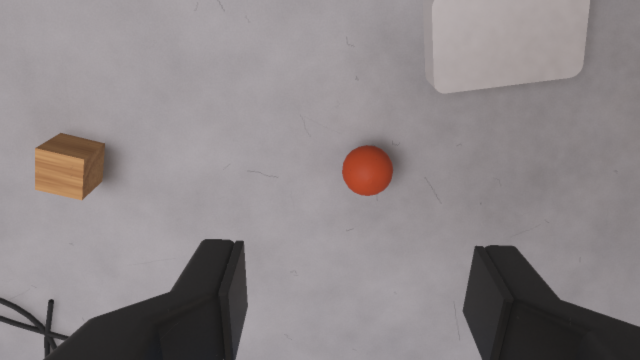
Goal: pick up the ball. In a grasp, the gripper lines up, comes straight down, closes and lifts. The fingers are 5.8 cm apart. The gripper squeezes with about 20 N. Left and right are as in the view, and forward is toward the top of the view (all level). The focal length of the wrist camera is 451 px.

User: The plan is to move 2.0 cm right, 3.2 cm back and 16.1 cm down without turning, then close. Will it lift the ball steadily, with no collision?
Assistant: Yes.

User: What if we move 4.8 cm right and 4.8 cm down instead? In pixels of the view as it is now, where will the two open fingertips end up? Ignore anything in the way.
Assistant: (402, 193) and (564, 197)

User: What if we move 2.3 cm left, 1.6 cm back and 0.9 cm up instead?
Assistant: (155, 344) and (378, 349)
